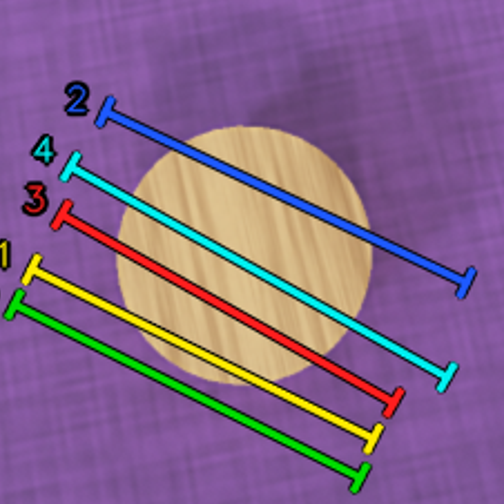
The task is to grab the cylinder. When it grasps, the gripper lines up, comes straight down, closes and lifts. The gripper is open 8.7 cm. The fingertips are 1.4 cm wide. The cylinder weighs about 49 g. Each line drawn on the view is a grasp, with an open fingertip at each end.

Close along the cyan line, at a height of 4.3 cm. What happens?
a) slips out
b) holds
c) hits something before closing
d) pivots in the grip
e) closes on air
e
